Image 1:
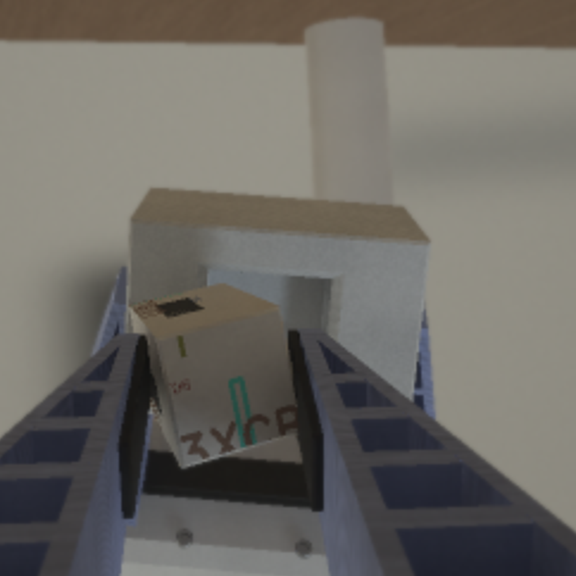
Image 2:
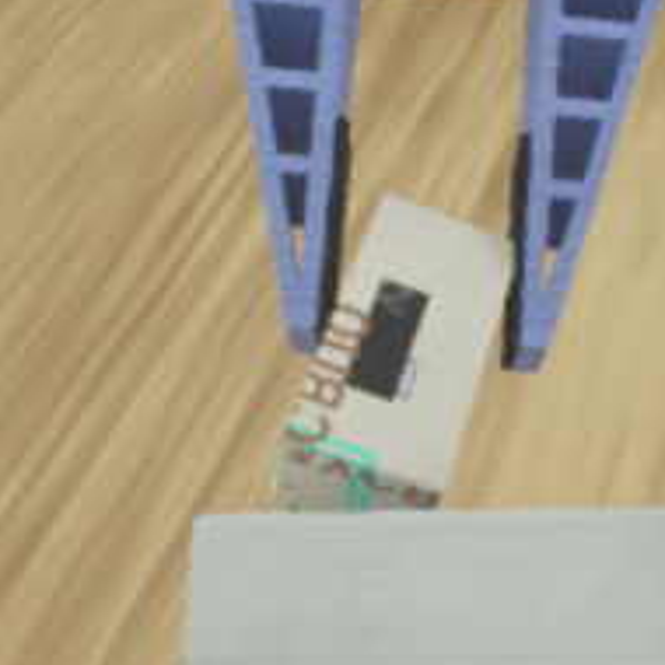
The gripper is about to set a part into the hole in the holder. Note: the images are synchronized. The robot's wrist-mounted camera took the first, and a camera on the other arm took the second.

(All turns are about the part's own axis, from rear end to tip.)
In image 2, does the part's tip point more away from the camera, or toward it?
toward
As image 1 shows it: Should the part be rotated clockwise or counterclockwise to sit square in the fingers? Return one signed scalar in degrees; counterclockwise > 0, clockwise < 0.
-10
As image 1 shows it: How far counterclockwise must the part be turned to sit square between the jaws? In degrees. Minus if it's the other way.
-10
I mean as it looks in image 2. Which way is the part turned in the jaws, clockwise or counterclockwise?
clockwise
